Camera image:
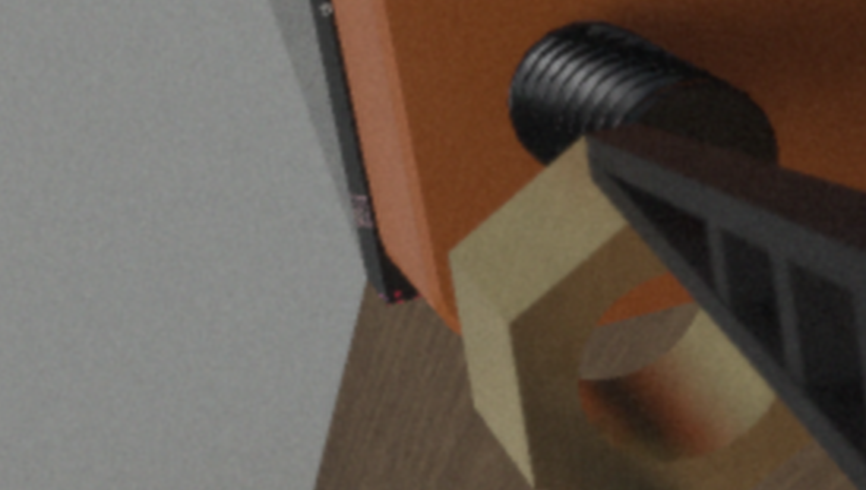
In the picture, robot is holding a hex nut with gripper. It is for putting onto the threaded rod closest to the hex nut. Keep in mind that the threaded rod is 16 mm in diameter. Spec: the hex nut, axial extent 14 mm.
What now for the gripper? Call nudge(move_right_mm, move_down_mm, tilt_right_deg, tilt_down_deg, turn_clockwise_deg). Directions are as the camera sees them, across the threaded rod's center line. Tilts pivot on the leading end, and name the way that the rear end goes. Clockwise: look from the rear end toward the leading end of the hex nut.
nudge(10.1, -8.0, -1, -4, 0)
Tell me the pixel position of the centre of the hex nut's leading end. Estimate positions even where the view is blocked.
(609, 290)
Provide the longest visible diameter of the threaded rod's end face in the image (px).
171 px
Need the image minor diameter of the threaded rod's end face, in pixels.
150 px
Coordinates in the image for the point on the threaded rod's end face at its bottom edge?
(685, 247)
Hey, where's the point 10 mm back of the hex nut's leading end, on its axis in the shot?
(662, 345)
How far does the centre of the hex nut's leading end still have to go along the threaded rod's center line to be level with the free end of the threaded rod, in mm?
8.1 mm
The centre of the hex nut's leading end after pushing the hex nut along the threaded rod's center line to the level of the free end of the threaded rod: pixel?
(572, 257)
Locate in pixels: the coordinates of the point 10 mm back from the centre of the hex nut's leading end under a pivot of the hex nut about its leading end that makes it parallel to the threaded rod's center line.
(661, 336)
